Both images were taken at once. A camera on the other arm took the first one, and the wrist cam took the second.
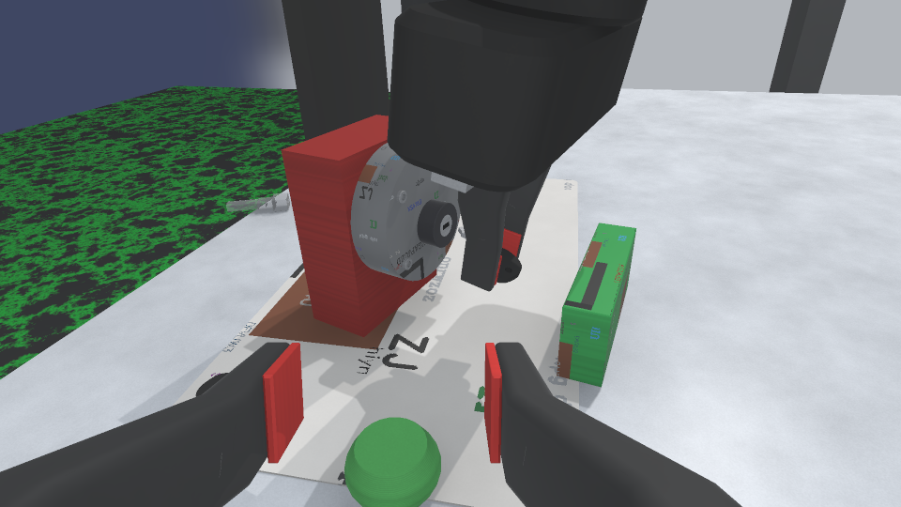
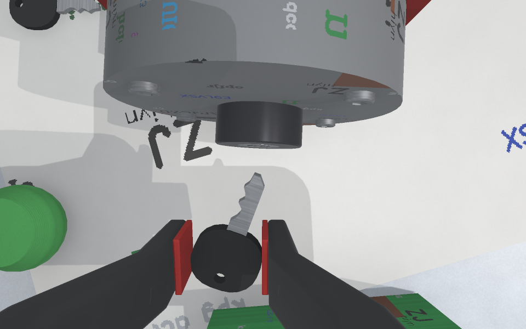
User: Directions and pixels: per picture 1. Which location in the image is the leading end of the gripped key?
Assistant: (459, 228)

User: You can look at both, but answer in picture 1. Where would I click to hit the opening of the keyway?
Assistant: (446, 225)

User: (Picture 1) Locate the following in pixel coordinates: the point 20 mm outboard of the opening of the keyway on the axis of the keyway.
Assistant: (477, 232)

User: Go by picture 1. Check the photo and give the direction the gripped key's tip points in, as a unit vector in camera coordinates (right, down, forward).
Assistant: [-0.63, -0.61, 0.48]

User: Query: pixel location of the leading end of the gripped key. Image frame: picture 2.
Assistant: (257, 174)

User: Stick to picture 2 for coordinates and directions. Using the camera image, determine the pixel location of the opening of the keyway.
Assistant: (258, 145)

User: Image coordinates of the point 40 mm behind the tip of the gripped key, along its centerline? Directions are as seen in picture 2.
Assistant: (219, 278)

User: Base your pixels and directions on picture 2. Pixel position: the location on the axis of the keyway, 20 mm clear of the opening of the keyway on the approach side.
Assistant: (255, 212)

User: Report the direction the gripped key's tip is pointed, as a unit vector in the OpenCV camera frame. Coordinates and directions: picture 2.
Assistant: [0.33, -0.89, -0.31]

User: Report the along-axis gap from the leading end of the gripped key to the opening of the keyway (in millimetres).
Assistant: 8.7 mm

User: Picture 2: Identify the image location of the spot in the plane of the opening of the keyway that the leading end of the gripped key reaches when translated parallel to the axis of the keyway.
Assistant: (258, 145)

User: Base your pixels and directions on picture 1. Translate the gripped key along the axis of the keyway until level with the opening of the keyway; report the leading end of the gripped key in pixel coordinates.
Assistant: (446, 225)

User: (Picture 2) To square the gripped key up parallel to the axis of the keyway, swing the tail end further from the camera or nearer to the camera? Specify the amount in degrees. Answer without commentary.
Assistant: nearer, 20°

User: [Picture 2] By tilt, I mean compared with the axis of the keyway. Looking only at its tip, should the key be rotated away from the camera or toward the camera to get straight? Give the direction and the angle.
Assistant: Away from the camera, 20°

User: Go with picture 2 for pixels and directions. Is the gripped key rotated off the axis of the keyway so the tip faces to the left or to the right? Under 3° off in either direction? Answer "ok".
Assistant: right

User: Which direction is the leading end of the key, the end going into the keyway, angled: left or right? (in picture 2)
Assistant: right

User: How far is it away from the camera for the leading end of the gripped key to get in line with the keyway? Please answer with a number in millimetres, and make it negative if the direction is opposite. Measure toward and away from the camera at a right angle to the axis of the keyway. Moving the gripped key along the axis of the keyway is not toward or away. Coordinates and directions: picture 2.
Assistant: -0.1

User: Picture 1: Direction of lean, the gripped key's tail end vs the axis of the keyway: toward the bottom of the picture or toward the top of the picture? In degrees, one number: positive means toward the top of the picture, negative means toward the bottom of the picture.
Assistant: -25

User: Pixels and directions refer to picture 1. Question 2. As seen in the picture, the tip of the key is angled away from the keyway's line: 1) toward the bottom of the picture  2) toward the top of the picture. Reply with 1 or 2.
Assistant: 2

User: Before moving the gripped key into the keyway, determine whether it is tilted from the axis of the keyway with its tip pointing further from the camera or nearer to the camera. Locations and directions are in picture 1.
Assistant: further

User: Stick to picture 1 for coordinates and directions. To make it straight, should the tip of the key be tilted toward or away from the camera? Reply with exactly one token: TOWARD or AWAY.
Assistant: TOWARD
